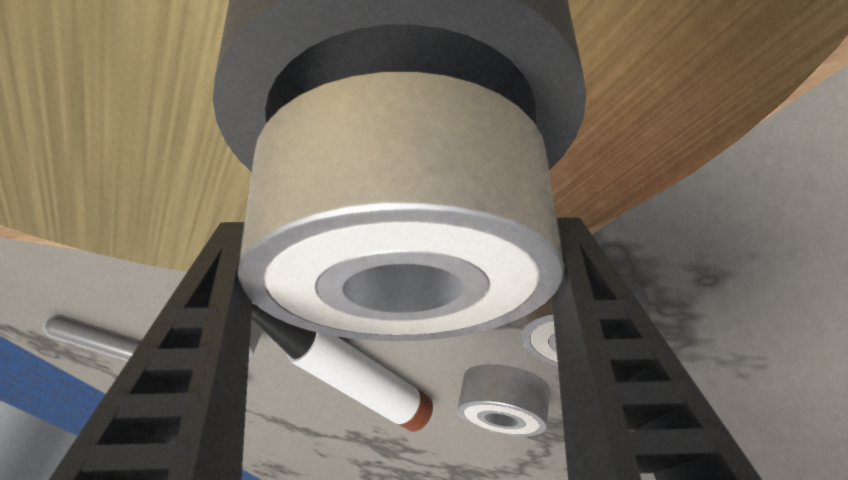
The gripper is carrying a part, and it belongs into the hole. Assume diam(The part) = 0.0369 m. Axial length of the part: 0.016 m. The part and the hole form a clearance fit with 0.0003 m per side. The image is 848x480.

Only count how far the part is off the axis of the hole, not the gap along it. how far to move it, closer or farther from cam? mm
farther, 2.7 mm
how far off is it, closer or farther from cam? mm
closer, 2.7 mm
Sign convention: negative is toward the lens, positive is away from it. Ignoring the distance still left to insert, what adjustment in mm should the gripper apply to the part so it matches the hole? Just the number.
2.7
